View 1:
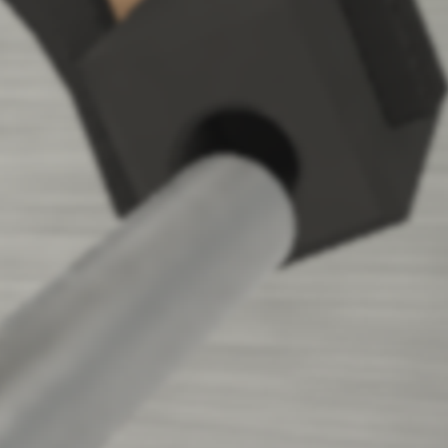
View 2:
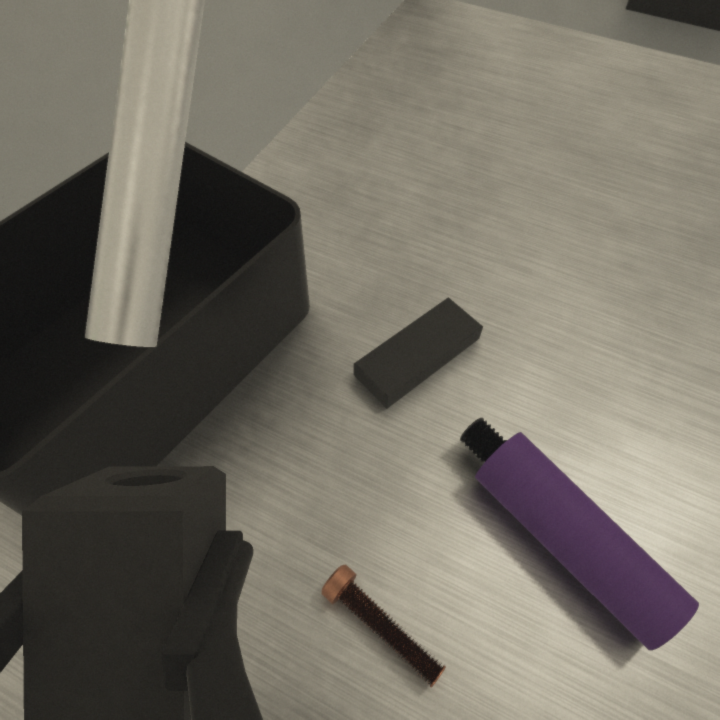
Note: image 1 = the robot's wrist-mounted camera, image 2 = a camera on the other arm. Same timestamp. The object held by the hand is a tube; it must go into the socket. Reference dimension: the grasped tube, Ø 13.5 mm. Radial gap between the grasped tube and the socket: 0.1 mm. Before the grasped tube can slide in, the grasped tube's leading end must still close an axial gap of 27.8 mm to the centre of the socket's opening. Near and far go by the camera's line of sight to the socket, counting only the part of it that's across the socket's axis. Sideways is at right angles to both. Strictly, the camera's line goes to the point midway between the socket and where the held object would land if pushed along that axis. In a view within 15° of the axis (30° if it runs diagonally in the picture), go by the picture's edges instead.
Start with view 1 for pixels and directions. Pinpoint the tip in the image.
(230, 220)
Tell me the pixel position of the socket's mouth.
(238, 169)
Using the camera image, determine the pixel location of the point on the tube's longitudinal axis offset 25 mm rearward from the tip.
(137, 304)
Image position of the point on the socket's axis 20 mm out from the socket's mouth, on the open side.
(206, 222)
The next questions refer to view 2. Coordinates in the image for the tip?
(121, 341)
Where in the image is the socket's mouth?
(147, 476)
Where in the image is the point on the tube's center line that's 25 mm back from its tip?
(138, 218)
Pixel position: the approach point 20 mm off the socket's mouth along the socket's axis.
(146, 379)
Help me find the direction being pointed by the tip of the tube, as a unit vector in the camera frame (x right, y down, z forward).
[-0.16, 0.99, 0.06]
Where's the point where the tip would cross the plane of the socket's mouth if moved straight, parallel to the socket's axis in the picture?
(122, 478)
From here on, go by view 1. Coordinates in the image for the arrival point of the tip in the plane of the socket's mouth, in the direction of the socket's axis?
(271, 146)
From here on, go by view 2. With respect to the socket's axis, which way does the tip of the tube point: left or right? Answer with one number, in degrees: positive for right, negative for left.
-8
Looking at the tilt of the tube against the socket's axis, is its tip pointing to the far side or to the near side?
Far side
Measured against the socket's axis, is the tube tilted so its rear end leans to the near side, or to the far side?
Near side
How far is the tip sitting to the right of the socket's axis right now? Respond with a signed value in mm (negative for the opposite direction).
-4.7
